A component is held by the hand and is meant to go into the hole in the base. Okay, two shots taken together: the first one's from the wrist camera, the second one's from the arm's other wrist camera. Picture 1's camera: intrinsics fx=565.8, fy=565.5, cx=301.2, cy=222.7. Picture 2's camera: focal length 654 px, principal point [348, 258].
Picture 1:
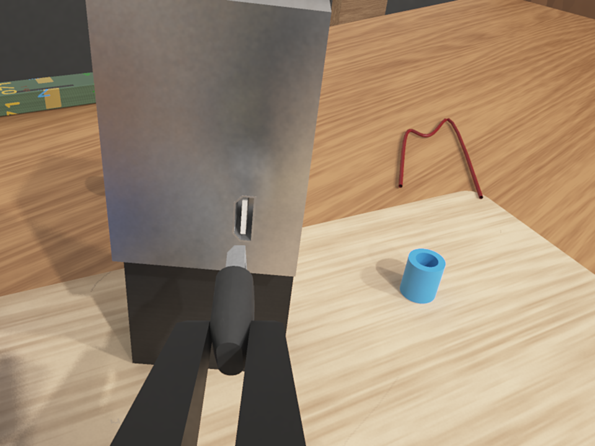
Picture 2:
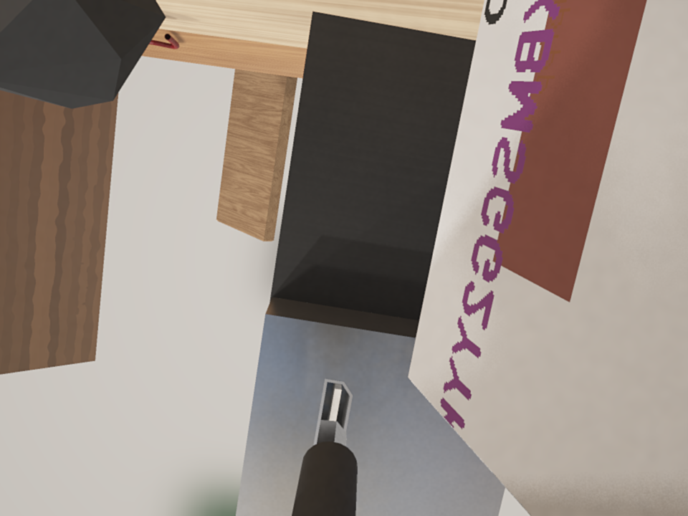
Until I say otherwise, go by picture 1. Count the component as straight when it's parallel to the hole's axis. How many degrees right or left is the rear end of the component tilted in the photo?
2.2° right.
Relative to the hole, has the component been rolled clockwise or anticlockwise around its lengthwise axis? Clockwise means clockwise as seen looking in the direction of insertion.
anticlockwise
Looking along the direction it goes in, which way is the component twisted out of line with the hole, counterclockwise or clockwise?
It's twisted 6.3° counterclockwise out of line.
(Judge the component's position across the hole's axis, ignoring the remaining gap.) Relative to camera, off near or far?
Far
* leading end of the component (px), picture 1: [237, 267]
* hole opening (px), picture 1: [243, 219]
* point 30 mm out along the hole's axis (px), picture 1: [232, 291]
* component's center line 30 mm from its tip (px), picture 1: [230, 359]
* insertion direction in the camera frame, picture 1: [0.00, -0.57, 0.82]
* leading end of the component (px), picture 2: [332, 457]
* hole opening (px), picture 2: [333, 416]
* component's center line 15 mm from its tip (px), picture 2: [326, 510]
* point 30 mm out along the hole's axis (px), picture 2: [329, 506]
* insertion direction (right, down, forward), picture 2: [0.00, -0.23, 0.97]
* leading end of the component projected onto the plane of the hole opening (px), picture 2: [333, 408]
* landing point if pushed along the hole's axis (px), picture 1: [244, 224]
